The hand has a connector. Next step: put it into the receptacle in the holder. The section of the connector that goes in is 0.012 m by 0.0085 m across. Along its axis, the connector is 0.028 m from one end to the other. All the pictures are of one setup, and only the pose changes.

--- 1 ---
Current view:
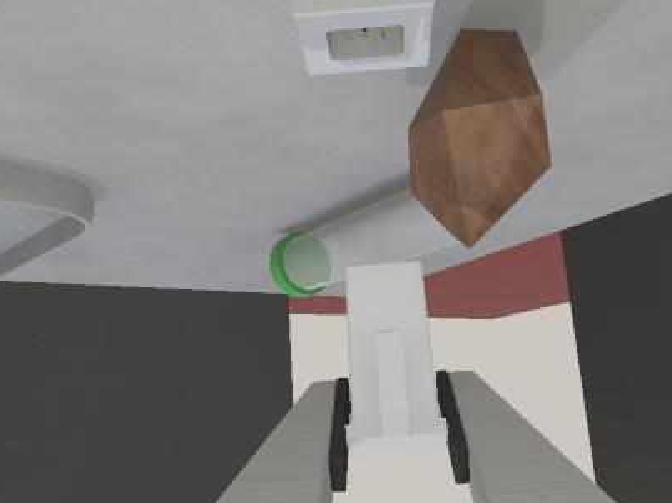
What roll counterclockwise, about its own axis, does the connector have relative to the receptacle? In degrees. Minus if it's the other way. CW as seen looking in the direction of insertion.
0.0
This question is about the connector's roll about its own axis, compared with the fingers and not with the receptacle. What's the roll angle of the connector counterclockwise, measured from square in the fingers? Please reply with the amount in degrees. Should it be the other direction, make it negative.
0.0
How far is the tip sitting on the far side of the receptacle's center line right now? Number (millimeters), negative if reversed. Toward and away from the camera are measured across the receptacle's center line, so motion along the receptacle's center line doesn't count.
7
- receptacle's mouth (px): [366, 43]
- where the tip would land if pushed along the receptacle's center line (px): [368, 67]
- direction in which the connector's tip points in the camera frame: [-0.06, -0.83, 0.56]

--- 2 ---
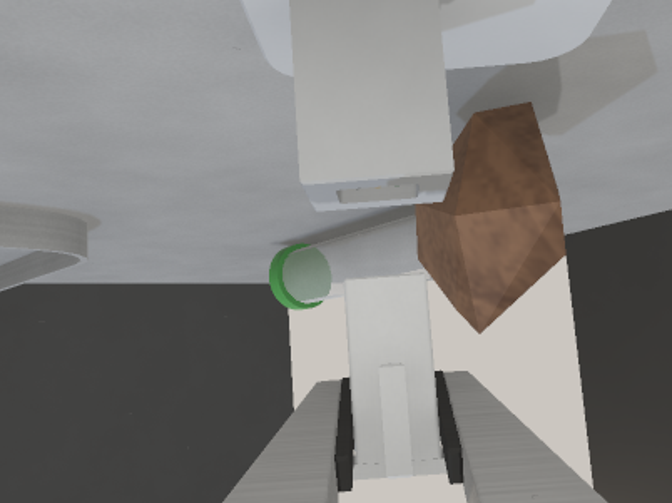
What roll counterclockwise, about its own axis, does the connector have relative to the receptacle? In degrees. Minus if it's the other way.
0.0
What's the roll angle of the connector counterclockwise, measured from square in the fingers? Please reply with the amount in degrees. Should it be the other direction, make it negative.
0.0
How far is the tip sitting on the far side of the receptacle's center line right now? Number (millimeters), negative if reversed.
0
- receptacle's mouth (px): [378, 194]
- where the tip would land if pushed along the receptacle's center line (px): [378, 194]
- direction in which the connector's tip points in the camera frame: [-0.07, -0.99, 0.14]

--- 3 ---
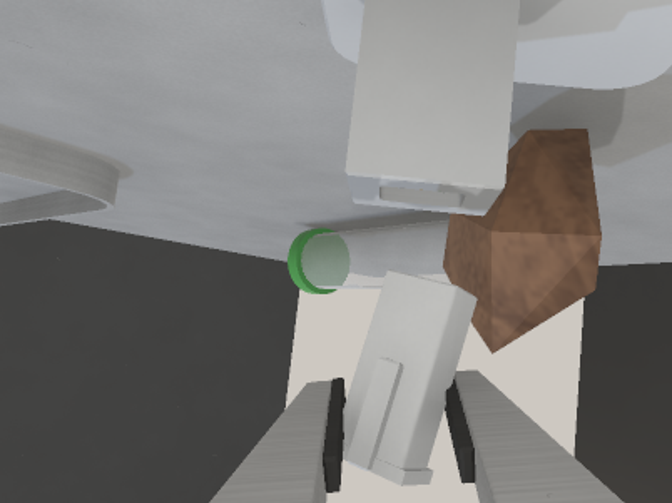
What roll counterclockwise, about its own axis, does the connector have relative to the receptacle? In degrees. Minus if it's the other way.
29.7
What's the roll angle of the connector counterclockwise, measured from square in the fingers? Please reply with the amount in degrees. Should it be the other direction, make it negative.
29.8
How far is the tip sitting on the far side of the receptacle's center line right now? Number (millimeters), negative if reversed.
3
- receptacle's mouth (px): [421, 197]
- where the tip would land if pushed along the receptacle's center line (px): [440, 202]
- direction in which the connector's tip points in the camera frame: [0.30, -0.95, 0.12]

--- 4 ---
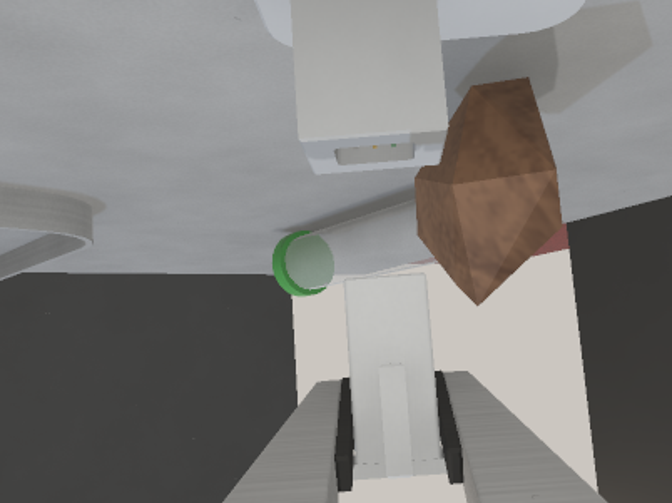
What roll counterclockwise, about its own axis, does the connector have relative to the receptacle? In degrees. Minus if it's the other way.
-0.4
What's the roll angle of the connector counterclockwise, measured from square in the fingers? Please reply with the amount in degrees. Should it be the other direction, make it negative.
0.0
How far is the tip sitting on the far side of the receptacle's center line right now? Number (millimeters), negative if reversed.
-2
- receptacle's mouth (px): [375, 154]
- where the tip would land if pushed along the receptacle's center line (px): [375, 151]
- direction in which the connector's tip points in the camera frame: [-0.07, -0.99, 0.14]

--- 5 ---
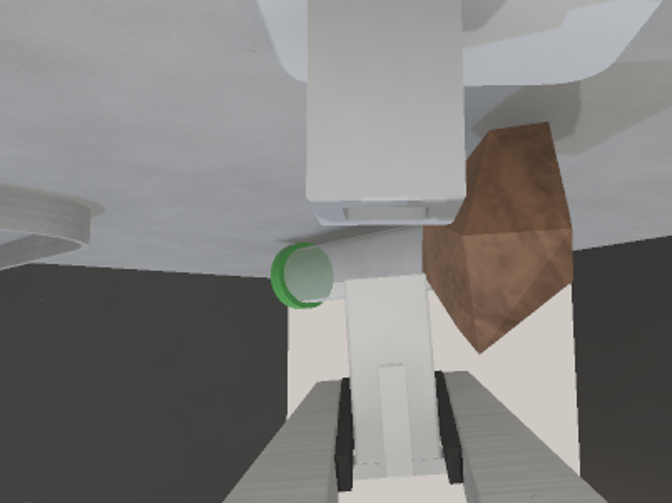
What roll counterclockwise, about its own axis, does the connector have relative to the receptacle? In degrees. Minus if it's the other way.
0.2
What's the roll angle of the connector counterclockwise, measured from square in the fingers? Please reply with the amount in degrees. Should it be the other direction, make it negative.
0.0
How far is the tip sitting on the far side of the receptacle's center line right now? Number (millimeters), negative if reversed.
2
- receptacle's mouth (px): [386, 213]
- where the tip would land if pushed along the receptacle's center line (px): [384, 217]
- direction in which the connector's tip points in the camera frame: [-0.07, -0.99, 0.14]

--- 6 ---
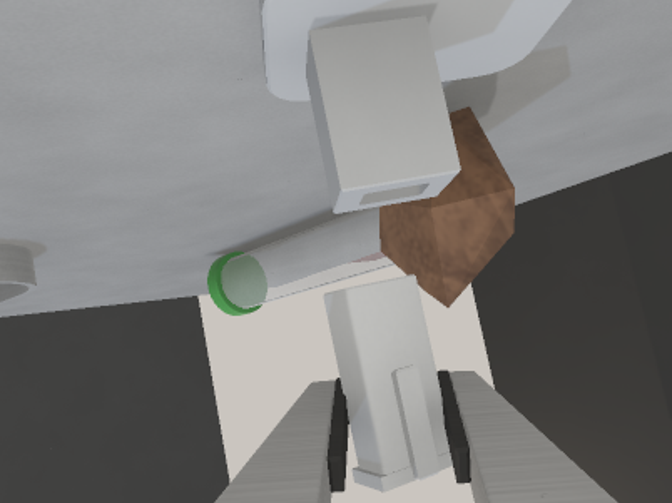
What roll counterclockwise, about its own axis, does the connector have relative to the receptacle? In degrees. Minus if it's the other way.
-19.9
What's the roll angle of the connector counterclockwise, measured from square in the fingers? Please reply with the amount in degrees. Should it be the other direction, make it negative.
-29.6
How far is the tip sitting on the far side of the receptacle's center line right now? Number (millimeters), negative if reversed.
-24
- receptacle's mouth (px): [393, 194]
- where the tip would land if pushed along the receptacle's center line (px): [345, 170]
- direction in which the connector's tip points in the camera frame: [-0.21, -0.98, 0.06]

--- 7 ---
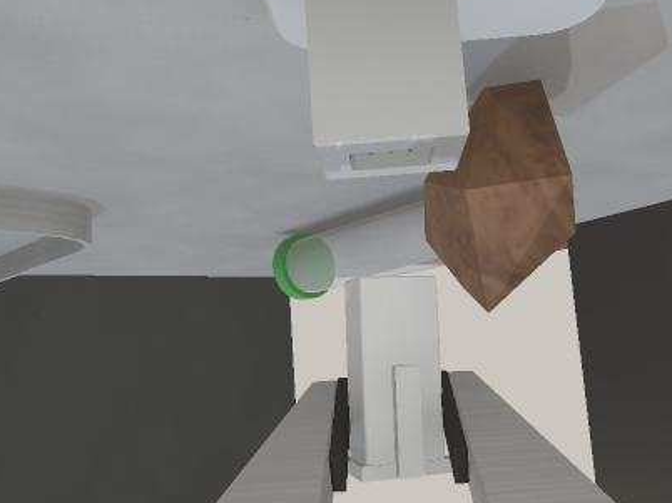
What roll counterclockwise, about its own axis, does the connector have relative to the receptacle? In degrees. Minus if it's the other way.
-20.0
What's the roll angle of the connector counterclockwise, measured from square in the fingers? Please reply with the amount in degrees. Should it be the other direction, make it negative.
-20.0
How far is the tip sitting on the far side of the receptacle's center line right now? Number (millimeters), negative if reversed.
1
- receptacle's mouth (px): [391, 159]
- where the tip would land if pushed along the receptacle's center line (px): [380, 162]
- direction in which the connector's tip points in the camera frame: [-0.04, -0.99, 0.13]

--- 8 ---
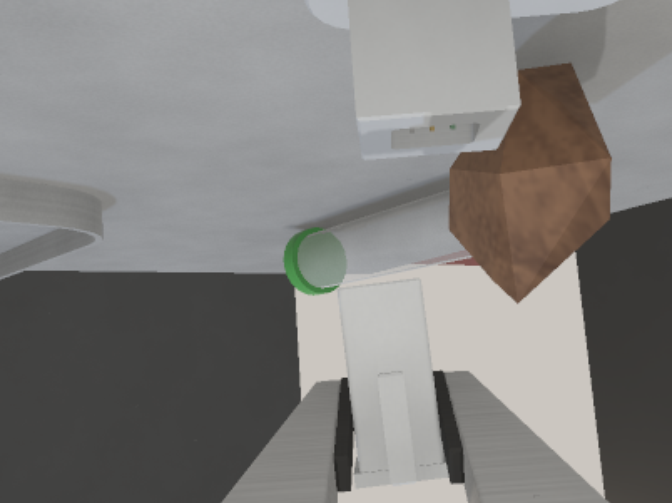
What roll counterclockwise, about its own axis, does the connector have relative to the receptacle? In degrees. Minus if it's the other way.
0.0
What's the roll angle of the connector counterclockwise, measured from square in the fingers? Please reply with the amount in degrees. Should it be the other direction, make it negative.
-0.1
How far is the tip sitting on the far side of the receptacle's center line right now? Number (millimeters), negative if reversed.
4
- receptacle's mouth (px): [434, 136]
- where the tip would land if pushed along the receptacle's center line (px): [369, 151]
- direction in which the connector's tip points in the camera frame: [-0.12, -0.99, 0.04]
